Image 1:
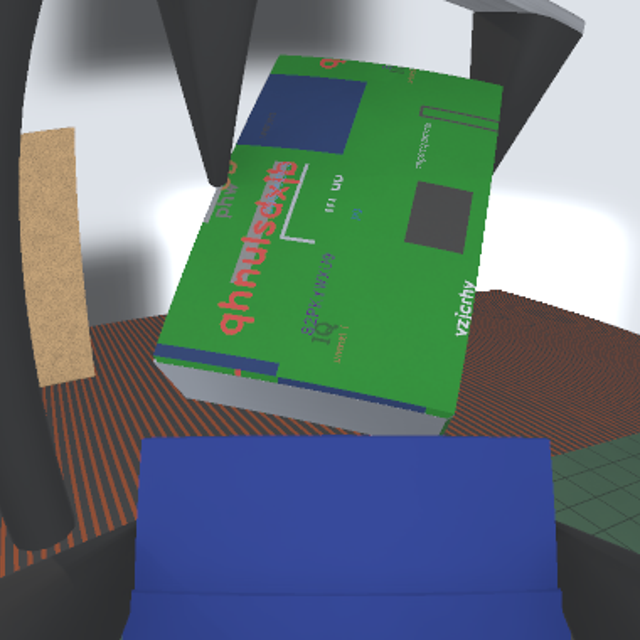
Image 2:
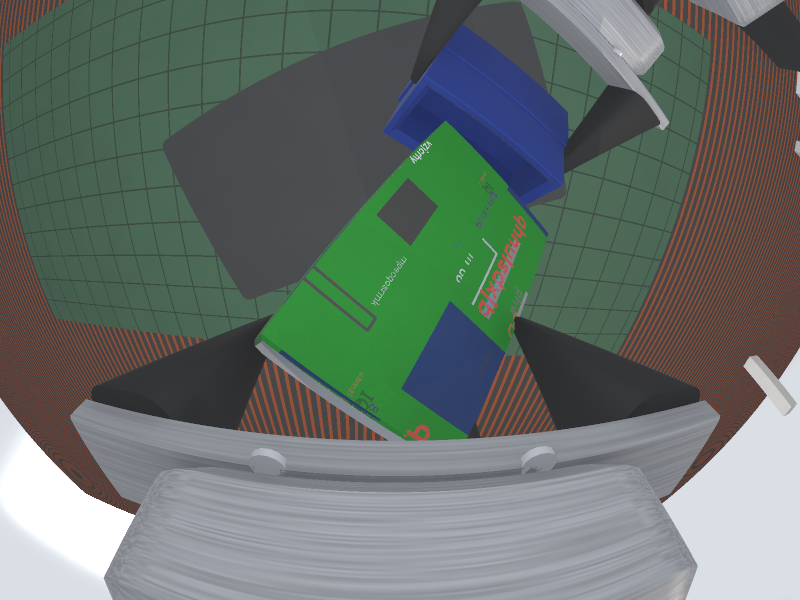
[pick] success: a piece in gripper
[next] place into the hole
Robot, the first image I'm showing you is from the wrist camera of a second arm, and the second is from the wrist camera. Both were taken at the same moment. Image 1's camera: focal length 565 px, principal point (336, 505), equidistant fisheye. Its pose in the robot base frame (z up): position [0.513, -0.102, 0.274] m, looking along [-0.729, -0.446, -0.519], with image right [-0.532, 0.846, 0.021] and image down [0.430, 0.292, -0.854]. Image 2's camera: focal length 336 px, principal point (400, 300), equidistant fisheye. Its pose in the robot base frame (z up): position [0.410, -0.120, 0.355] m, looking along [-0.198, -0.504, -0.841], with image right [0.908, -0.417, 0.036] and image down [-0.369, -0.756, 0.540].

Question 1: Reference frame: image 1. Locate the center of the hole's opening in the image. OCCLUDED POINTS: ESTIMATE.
(345, 459)

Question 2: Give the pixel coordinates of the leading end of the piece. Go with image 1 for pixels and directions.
(302, 405)

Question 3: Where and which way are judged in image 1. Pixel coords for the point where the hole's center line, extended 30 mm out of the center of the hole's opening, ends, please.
(344, 315)

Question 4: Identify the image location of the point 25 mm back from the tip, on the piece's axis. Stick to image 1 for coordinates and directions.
(331, 294)

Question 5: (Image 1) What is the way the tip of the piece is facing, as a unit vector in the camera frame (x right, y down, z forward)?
[-0.22, 0.97, -0.13]

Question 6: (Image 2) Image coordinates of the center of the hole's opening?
(473, 155)

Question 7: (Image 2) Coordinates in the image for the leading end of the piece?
(480, 190)

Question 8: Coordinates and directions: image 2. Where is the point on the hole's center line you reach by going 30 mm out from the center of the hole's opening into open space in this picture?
(456, 213)

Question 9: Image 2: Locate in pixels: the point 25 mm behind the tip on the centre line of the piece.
(455, 232)

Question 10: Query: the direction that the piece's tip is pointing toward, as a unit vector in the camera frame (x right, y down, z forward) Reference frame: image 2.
[0.48, -0.76, 0.45]

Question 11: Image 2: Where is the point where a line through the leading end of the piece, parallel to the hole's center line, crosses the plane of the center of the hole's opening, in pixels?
(485, 170)

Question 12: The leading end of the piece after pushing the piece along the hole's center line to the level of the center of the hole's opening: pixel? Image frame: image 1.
(301, 463)

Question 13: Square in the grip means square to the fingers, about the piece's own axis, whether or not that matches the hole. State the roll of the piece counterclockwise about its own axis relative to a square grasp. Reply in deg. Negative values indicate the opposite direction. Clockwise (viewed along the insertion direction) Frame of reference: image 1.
-32

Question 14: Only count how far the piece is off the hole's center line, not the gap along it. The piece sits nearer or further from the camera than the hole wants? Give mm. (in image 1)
Further, 3 mm.

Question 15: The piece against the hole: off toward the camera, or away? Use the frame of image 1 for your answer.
away

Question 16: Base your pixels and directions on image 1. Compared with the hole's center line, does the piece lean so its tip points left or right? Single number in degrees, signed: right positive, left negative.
-13

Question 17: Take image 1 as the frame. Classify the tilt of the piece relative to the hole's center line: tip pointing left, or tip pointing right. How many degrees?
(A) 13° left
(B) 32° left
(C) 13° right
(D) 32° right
A

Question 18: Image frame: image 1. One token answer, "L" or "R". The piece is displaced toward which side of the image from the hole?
L

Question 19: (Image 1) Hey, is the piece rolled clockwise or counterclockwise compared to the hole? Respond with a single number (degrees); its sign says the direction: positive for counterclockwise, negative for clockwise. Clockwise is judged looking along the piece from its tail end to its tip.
-2

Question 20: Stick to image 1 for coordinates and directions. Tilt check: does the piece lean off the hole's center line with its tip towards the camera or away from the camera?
away

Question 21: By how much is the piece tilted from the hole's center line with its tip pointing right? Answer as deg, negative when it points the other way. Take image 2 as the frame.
11

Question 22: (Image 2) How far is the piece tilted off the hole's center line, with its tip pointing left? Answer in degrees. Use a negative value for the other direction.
-11

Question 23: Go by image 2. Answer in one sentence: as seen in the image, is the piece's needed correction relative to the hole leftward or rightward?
Its needed correction is leftward.

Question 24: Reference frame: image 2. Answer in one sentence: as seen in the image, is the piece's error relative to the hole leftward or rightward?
Its error is rightward.
